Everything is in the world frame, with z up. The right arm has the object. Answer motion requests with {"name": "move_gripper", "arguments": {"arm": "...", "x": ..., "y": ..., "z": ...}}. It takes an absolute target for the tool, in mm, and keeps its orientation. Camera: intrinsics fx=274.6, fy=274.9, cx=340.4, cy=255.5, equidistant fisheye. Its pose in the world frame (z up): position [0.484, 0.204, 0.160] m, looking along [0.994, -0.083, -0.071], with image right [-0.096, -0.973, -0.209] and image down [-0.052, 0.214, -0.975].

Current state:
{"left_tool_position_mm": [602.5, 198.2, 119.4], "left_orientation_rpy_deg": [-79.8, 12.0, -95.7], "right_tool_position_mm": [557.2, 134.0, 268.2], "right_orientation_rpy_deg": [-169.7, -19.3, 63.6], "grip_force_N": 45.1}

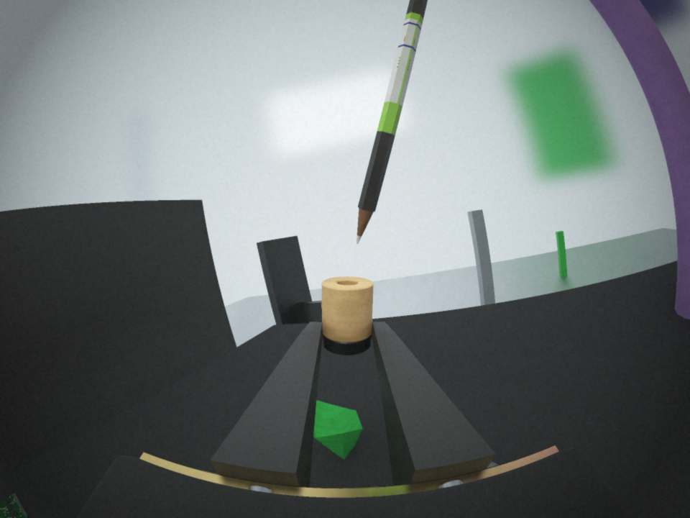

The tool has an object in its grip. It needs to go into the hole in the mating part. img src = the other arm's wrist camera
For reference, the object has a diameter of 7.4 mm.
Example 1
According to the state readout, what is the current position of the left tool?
[602.5, 198.2, 119.4]
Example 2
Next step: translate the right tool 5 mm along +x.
{"name": "move_gripper", "arguments": {"arm": "right", "x": 562.2, "y": 134.0, "z": 268.2}}
